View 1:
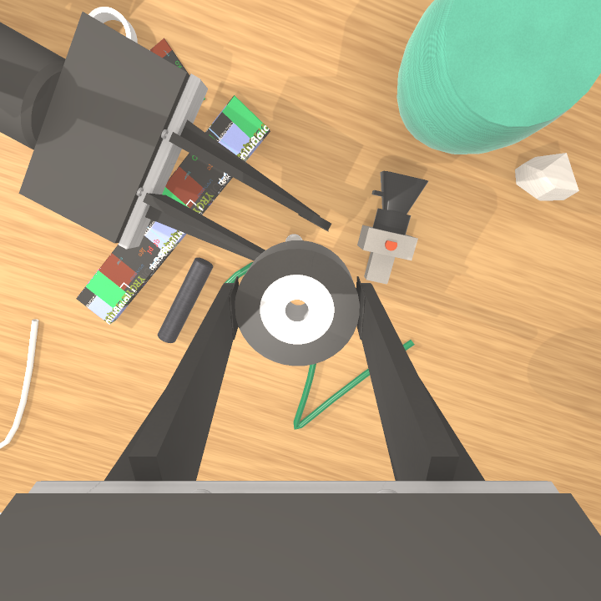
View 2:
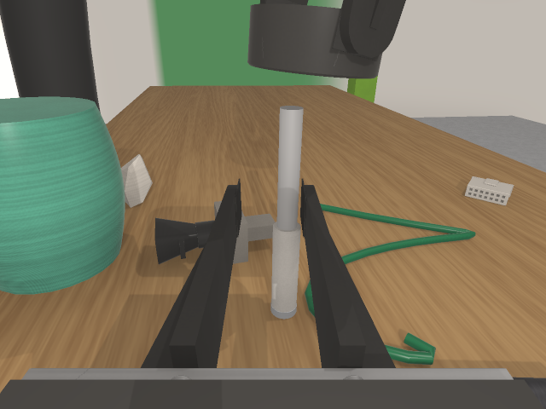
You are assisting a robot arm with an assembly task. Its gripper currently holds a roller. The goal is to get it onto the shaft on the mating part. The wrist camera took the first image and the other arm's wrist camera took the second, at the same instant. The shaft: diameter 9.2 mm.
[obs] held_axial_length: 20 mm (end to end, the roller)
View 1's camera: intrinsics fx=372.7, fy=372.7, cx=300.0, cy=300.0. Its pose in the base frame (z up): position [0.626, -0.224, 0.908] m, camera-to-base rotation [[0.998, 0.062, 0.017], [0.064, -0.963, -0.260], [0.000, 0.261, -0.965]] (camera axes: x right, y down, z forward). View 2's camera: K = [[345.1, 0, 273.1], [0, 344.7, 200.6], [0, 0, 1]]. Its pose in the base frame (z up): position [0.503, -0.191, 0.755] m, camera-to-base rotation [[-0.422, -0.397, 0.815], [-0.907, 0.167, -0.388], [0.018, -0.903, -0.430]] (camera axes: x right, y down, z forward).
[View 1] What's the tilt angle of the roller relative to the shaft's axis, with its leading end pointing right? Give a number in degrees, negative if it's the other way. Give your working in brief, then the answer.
Leading end at [298, 295]
10 mm back along its center line: [297, 302]
If it were straight, that would be at [298, 301]
The difference has a component of 0.6 px left
At about 2.32 px/mm, that's 0.6 / 2.32 = 0.3 mm
Its back end leans asin(0.3 / 10) = 2° that way, so its leading end points right
Final answer: 2
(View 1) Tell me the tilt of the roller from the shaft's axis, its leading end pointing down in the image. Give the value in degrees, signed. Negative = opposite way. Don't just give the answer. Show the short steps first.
Leading end at [298, 295]
10 mm back along its center line: [297, 302]
If it were straight, that would be at [298, 301]
The difference has a component of 1.5 px down in the image
At about 2.23 px/mm, that's 1.5 / 2.23 = 0.7 mm
Its back end leans asin(0.7 / 10) = 4° that way, so its leading end points up in the image
Final answer: -4
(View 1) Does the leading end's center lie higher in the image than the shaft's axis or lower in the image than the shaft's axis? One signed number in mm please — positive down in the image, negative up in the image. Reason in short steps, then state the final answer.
Leading end at [298, 295], shaft at [290, 266]
Gap along the axis ≈ 13.1 mm
Pushed straight on, it lands at [298, 288]
Its miss has a component of 22.3 px down in the image
Scale that way ≈ 2.01 px/mm
Offset = 22.3 / 2.01 = 11.1 mm
Final answer: 11.1
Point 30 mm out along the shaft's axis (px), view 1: [288, 279]
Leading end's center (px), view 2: [311, 70]
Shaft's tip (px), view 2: [291, 107]
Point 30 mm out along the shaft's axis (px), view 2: [294, 20]
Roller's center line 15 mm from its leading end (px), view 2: [317, 28]
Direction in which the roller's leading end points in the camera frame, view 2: [-0.09, 0.90, 0.42]
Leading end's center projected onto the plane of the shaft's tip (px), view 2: [309, 104]
